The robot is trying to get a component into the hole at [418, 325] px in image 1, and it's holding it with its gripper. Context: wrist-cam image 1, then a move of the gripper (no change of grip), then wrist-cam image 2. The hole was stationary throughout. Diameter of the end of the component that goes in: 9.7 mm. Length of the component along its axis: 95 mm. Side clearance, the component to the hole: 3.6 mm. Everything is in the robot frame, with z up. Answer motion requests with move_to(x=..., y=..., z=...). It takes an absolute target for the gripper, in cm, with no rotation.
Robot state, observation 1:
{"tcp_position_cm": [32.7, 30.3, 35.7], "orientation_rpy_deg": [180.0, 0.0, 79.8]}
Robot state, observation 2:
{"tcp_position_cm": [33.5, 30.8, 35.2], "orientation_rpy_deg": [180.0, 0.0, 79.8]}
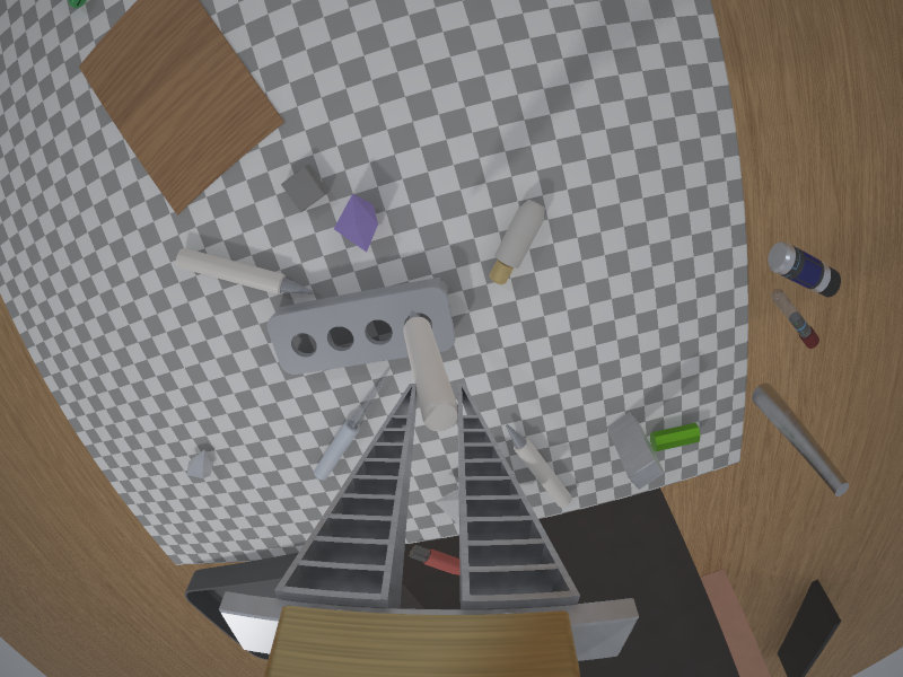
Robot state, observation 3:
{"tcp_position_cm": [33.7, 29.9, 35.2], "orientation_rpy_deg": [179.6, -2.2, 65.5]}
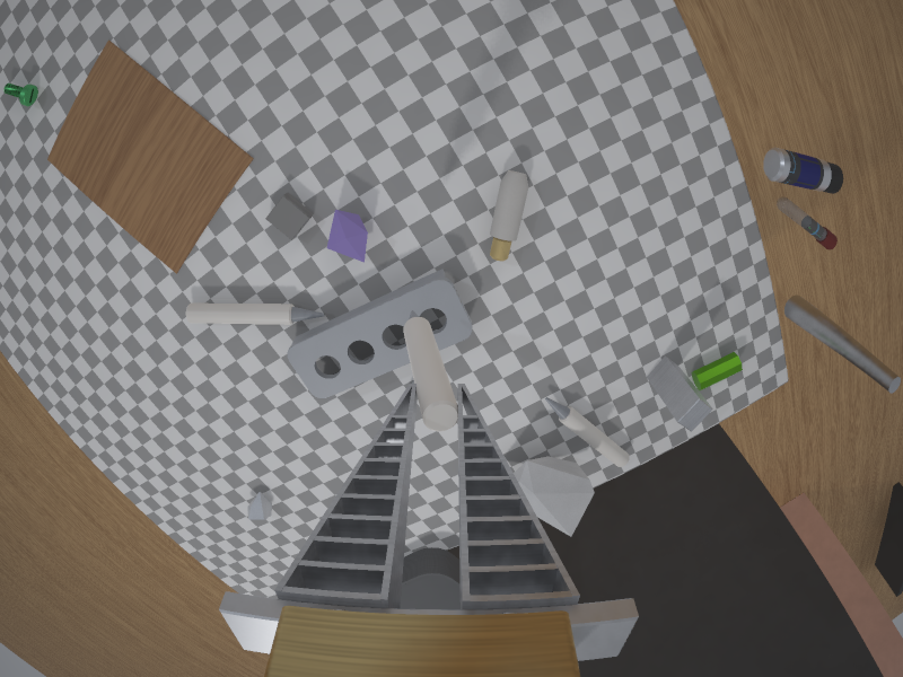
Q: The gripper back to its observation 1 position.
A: move_to(x=32.7, y=30.3, z=35.7)
